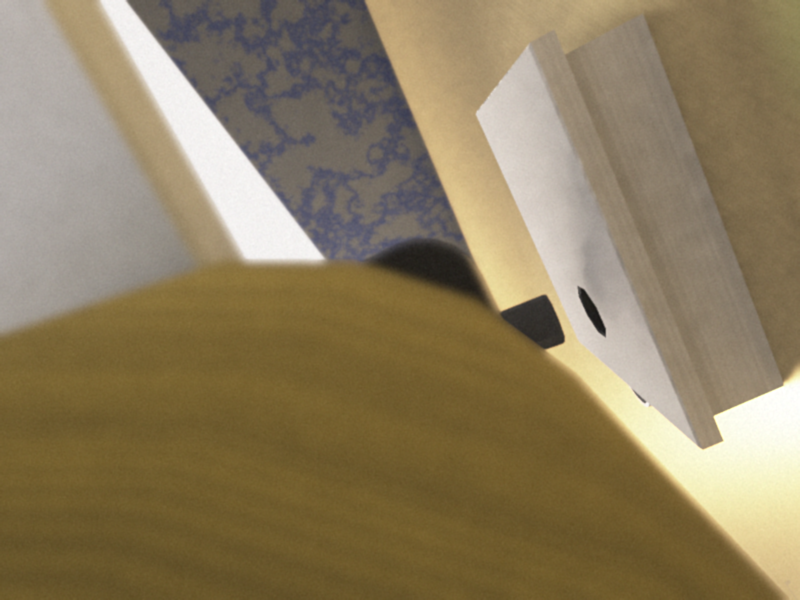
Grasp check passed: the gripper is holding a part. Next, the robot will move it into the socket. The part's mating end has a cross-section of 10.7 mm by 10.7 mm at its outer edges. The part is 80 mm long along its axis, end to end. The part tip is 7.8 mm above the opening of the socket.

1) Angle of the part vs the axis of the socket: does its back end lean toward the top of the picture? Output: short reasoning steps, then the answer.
Tip at [555, 317]
10 mm back along its center line: [512, 333]
If it were straight, that would be at [513, 337]
The difference has a component of 3.7 px toward the top of the picture
At about 4.58 px/mm, that's 3.7 / 4.58 = 0.8 mm
Its back end leans asin(0.8 / 10) = 5° that way, so its tip points toward the bottom of the picture
So: yes
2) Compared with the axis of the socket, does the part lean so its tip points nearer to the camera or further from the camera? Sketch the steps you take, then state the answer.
If it were straight, the part would be seen about 82° from end-on
It's seen about 95° from end-on
Its back end leans 95 - 82 = 13° further from the camera, so its tip points nearer to the camera
So: nearer
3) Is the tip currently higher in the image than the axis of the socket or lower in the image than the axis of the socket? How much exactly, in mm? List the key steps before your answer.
Tip at [555, 317], socket at [591, 311]
Gap along the axis ≈ 7.8 mm
Pushed straight in, it lands at [589, 302]
Its miss has a component of 9.4 px toward the top of the picture
Scale that way ≈ 4.68 px/mm
Offset = 9.4 / 4.68 = 2.0 mm
So: higher, 2.0 mm
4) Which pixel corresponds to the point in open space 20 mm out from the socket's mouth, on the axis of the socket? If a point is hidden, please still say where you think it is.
[507, 350]
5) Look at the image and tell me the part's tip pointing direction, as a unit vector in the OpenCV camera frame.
[0.86, -0.37, -0.35]
